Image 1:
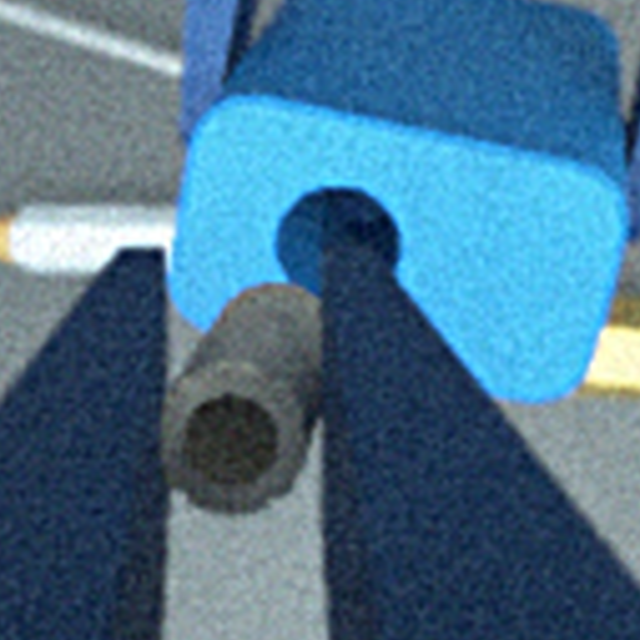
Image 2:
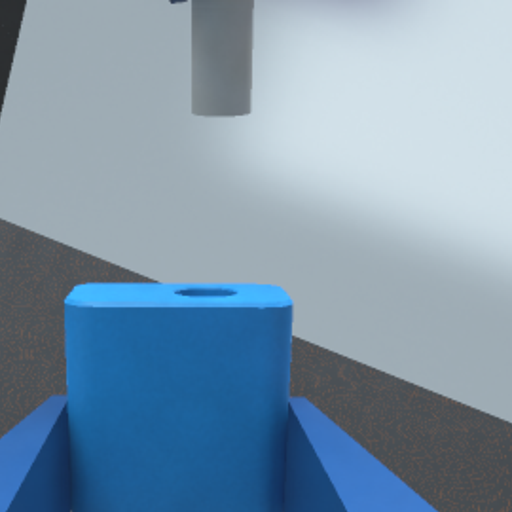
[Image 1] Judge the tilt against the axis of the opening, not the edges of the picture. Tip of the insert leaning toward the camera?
No

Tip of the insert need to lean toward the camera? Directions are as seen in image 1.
Yes

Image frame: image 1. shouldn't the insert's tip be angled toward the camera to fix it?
yes

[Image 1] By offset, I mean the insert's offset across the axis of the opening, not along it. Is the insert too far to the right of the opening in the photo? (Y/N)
N
